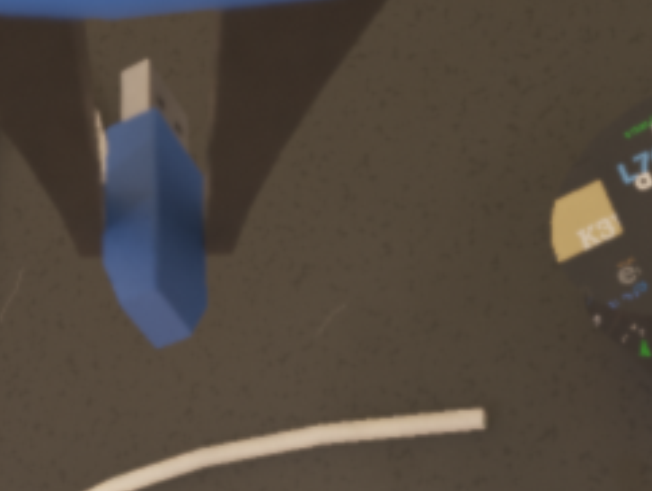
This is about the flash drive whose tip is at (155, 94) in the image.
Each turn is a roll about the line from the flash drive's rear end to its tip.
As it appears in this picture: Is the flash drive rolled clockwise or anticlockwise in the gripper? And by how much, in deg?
Anticlockwise, 28 degrees

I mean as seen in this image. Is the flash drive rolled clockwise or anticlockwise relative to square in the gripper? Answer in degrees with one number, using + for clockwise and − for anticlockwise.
-28

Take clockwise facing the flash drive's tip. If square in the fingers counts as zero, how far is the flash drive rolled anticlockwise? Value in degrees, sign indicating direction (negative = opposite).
-28

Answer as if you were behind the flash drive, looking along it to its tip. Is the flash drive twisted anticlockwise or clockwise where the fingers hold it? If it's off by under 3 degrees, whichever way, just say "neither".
Anticlockwise
